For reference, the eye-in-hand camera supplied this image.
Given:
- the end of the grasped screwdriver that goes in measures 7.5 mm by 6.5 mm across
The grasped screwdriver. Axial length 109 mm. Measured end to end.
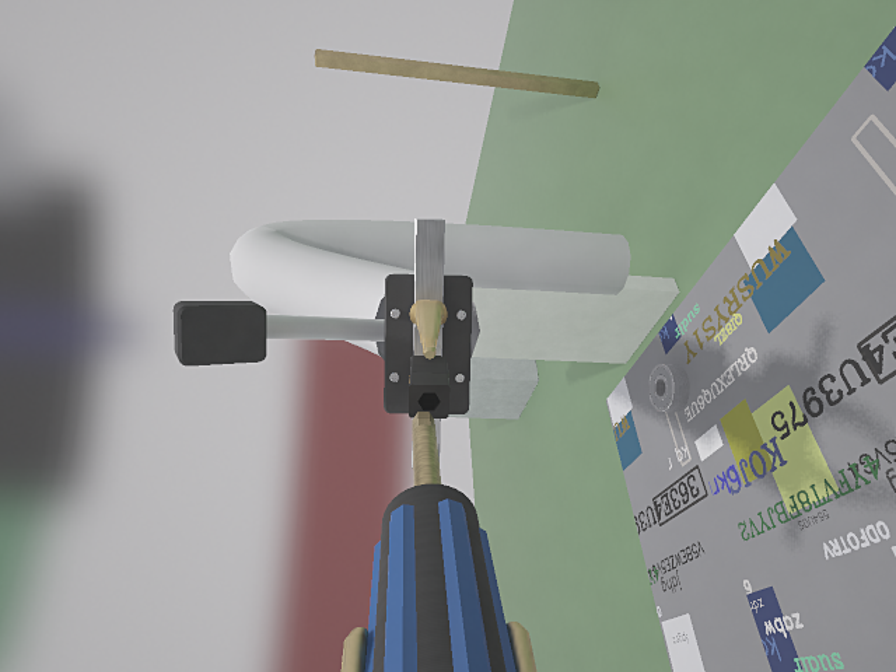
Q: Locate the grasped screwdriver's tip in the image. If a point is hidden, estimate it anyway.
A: (423, 419)

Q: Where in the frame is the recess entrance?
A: (429, 401)

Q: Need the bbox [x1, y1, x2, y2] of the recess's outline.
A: [418, 392, 440, 410]

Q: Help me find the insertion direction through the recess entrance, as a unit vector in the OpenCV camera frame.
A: [-0.04, -0.36, 0.93]

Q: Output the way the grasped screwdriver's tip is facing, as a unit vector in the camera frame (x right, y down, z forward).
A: [-0.07, -0.34, 0.94]

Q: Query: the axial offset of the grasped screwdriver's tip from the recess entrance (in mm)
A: 6.6 mm

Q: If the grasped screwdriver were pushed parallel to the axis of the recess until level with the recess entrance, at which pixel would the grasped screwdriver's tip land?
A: (423, 410)

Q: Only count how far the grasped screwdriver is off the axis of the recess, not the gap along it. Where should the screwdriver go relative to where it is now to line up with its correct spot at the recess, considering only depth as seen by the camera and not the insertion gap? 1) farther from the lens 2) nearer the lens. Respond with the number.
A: 2

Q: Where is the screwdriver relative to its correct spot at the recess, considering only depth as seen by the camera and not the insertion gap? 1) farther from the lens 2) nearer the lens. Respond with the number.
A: 1

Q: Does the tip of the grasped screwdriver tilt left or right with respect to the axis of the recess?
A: Left

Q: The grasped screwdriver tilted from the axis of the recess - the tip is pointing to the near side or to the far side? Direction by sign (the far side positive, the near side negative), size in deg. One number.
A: +1

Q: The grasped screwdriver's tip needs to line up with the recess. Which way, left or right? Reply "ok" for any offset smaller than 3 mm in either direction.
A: ok

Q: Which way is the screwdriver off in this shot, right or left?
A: It's off to the left.

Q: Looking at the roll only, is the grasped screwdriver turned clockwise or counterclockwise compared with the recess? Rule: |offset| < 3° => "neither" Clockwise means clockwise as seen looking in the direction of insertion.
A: neither

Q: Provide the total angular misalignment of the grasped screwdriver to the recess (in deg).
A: 2°
